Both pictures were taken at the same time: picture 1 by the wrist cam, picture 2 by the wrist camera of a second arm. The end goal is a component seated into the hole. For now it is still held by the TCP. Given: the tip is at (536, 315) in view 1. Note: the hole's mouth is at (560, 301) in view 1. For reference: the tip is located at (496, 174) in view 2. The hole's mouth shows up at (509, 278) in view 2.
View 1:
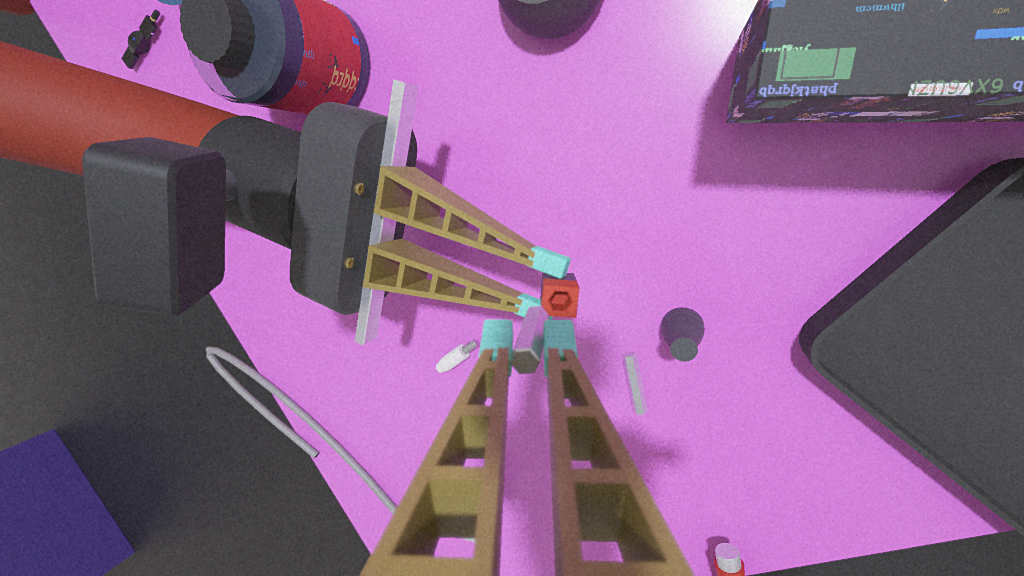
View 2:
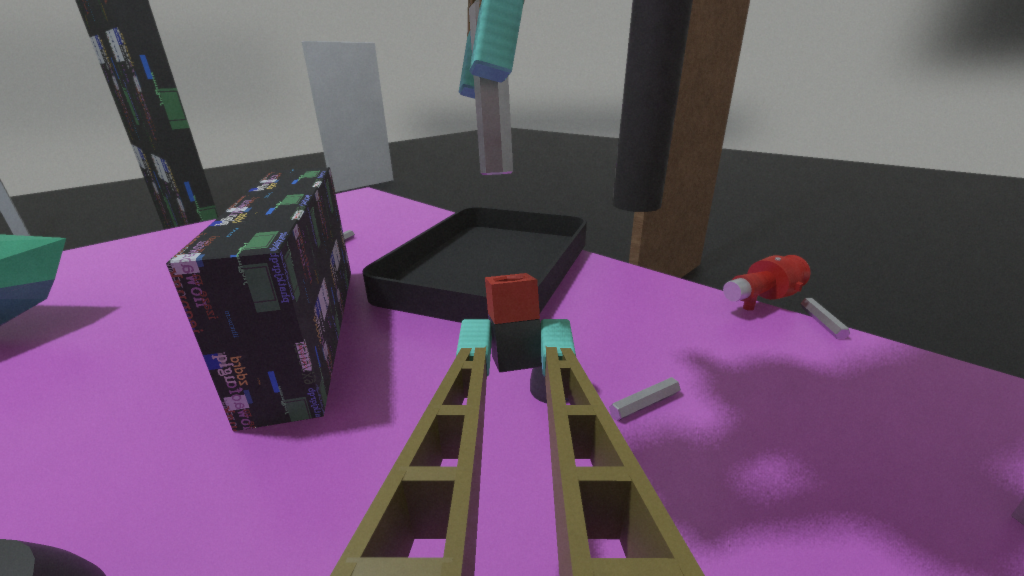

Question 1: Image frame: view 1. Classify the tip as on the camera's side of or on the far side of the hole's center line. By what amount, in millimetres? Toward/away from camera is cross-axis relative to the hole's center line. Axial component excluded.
Camera's side, 5 mm
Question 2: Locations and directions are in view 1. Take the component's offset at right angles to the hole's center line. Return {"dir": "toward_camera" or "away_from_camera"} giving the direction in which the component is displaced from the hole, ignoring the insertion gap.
{"dir": "toward_camera"}
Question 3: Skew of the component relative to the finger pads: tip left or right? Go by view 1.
Right
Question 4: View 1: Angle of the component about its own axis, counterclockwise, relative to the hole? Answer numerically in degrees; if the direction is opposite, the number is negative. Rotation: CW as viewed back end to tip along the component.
12
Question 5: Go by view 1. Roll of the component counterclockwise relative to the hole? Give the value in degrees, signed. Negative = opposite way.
12
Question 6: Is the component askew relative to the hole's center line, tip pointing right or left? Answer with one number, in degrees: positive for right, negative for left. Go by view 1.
5
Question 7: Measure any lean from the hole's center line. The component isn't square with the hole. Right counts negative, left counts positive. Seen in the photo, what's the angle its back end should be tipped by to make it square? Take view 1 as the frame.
-5°
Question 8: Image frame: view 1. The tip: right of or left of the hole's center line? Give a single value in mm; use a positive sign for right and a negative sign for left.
-9
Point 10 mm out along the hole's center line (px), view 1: (562, 309)
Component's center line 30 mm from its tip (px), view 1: (526, 353)
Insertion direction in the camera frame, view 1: [0.04, -0.28, 0.96]
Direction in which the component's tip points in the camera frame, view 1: [0.14, -0.28, 0.95]
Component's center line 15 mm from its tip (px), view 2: (492, 106)
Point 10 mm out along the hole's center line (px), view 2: (506, 241)
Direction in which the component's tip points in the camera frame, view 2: [0.05, 0.96, 0.28]
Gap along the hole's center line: 27 mm
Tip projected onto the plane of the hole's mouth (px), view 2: (505, 284)
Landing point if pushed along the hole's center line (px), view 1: (535, 292)
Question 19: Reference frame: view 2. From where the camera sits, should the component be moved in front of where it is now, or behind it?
behind
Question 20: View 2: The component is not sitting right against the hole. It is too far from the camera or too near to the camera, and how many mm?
Too near to the camera, by 10 mm.
